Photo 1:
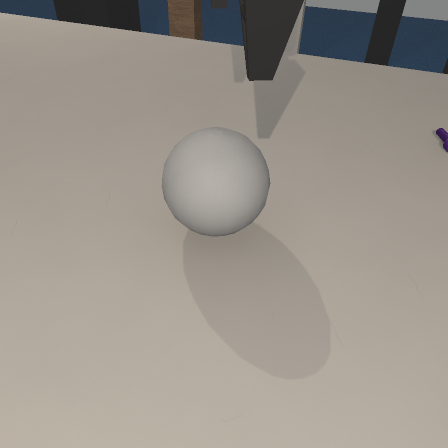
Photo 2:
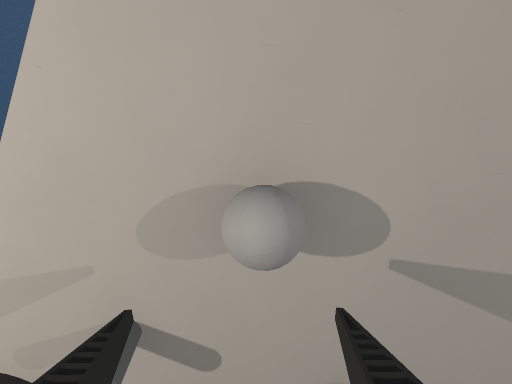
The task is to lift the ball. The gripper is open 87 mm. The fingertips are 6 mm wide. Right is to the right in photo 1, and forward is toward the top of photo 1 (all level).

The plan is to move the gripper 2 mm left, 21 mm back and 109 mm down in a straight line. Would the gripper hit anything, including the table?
Yes
